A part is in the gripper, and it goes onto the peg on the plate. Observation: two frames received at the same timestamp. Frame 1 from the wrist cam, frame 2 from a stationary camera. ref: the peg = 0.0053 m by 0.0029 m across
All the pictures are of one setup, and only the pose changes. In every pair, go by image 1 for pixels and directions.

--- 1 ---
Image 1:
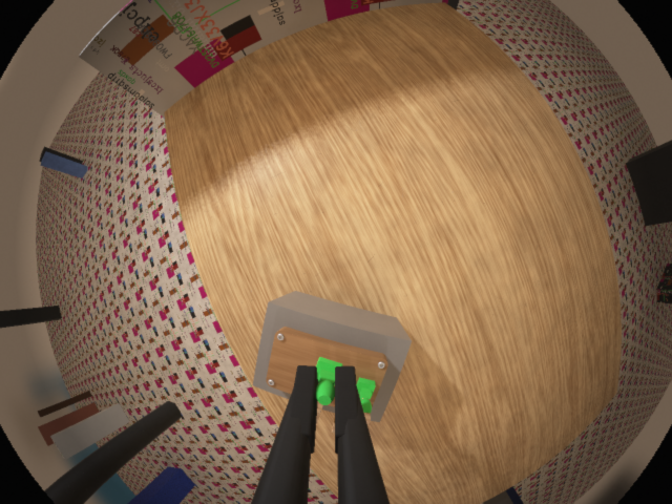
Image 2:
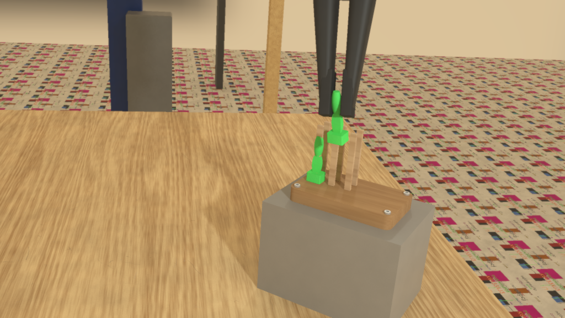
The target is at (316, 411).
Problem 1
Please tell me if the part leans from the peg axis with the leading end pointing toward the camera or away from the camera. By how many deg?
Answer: 10° away

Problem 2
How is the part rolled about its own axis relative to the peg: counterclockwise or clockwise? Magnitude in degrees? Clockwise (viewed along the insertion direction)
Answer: 3° clockwise

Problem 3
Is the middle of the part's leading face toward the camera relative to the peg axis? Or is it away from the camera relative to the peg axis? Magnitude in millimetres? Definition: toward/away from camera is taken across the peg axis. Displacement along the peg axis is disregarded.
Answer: 33.6 mm toward

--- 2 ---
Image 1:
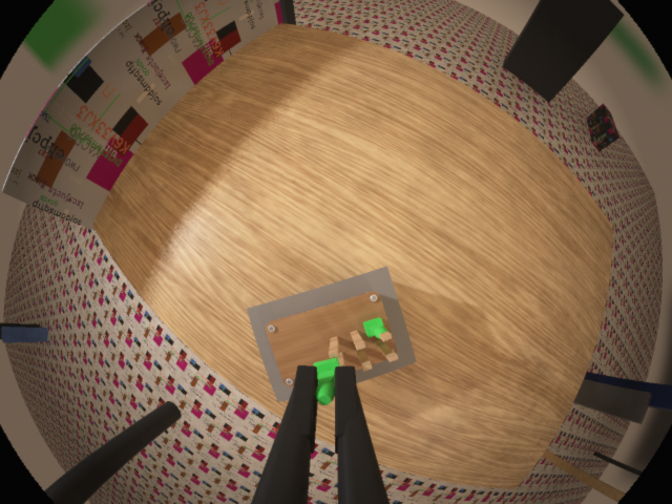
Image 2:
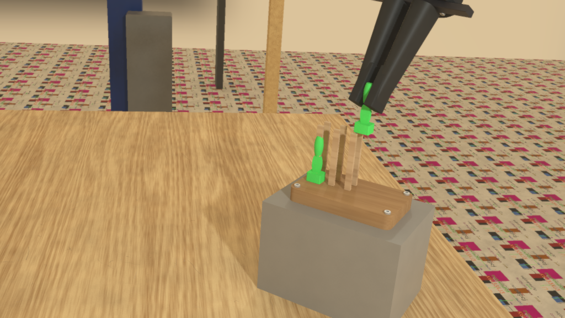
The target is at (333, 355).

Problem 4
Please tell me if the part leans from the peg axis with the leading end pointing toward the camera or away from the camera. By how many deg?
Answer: 0°

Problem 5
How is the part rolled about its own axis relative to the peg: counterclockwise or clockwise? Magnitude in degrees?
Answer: 2° clockwise

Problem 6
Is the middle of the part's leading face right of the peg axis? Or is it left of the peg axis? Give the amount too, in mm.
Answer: 2.6 mm left

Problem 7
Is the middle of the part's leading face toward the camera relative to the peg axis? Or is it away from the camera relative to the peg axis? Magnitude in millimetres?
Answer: 8.4 mm away

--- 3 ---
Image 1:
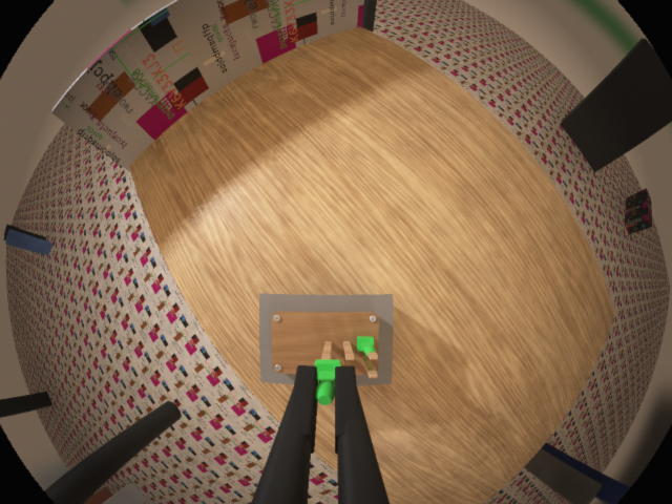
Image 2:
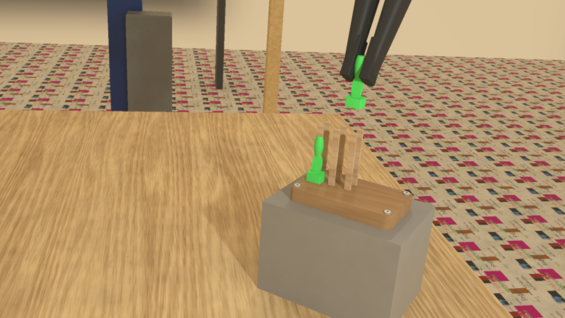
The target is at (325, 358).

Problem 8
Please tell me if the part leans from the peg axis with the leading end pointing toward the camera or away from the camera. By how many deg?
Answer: 0°

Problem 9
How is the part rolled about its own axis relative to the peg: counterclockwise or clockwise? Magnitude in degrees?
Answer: 0°

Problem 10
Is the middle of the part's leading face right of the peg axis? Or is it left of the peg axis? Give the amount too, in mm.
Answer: 2.2 mm right

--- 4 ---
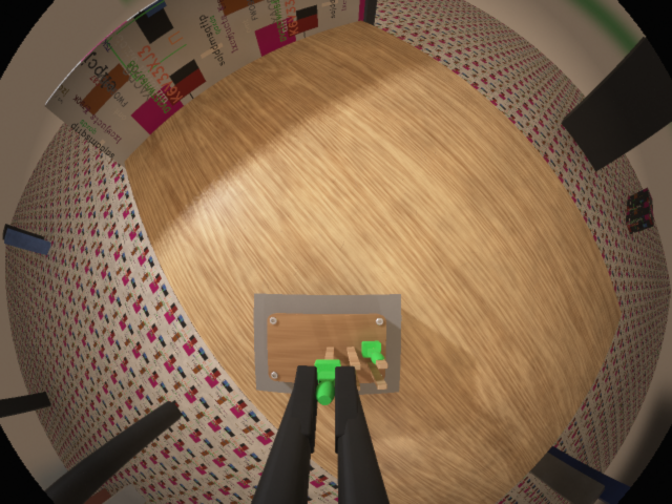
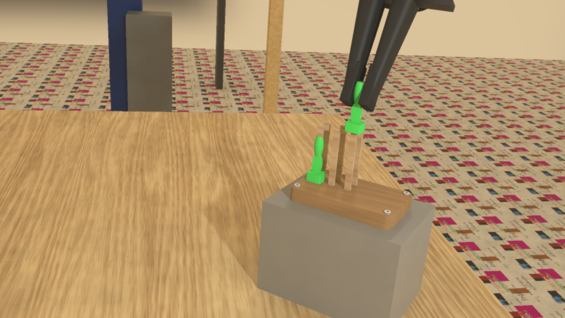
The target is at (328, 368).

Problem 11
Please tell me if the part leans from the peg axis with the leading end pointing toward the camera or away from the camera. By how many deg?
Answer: 0°

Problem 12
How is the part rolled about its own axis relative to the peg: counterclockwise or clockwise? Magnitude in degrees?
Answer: 0°

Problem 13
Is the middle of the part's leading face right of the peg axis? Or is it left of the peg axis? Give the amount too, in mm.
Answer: 0.0 mm

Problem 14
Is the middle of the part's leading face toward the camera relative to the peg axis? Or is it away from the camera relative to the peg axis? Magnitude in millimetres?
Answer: 0.0 mm
